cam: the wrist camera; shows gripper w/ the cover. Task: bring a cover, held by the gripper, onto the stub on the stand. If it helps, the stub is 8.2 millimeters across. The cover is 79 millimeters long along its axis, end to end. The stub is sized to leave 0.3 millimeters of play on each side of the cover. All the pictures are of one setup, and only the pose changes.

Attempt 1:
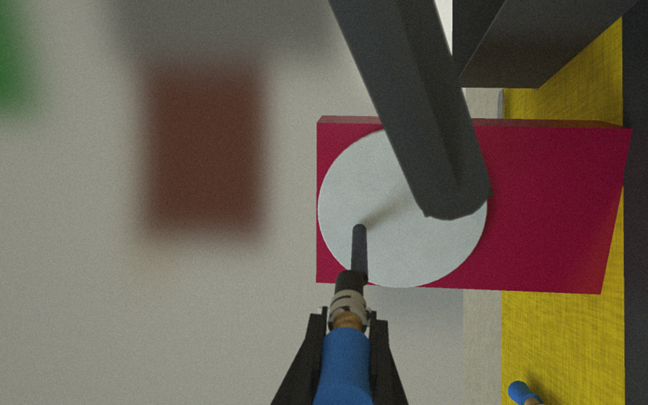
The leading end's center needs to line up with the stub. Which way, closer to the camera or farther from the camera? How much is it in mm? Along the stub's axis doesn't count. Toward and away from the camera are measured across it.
0.0 mm

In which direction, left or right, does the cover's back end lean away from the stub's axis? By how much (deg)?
0°

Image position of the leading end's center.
(349, 281)

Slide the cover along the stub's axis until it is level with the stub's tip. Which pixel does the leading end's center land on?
(349, 280)

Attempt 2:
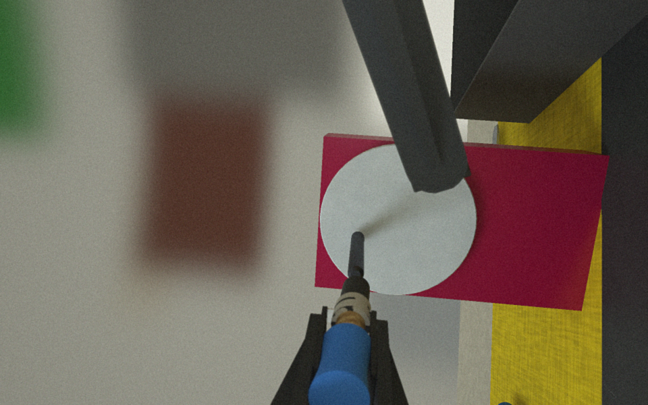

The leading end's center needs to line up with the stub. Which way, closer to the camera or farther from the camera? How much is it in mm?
farther, 1.2 mm

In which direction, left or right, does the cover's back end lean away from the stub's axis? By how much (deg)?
left, 2°

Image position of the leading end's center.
(356, 288)

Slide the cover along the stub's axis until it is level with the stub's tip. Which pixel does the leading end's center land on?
(357, 272)
